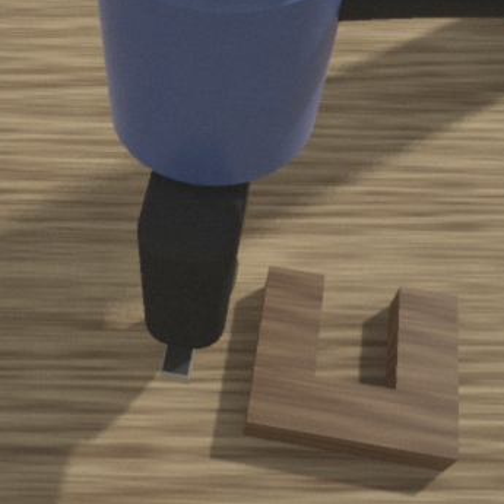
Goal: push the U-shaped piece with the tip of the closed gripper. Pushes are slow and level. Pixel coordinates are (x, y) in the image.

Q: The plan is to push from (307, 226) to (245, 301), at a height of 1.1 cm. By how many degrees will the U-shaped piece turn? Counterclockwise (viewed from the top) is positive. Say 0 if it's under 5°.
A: 20
